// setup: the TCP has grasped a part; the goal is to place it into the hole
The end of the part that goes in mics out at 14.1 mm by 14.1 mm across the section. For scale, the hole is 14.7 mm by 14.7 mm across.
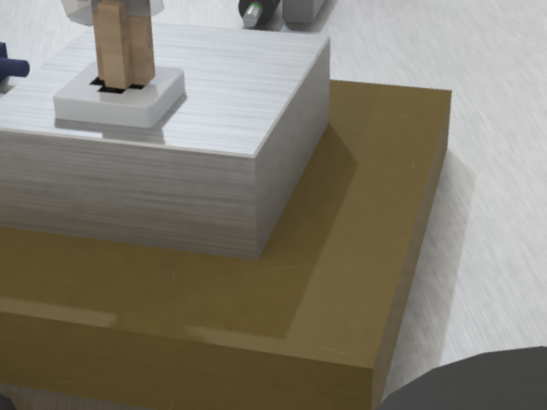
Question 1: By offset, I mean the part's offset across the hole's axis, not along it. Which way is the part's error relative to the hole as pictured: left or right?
Right
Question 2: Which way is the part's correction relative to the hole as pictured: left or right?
Left
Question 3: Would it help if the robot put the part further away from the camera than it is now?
Yes
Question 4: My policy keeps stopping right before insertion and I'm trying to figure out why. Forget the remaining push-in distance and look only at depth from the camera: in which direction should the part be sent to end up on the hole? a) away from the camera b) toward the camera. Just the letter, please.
a
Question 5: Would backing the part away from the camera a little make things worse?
No
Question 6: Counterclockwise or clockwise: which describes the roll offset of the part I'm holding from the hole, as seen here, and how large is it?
Clockwise, 4.1°.
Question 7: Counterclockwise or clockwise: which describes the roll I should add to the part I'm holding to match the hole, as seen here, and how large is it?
Counterclockwise, 4.1°.
